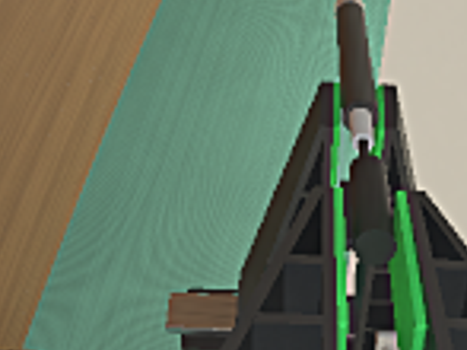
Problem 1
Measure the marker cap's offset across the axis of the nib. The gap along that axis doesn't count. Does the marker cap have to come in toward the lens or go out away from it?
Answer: out
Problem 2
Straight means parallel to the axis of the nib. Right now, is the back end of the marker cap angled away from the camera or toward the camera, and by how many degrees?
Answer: Toward the camera, 3 degrees
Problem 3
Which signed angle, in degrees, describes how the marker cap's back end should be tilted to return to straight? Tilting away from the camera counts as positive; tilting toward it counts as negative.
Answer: +3°
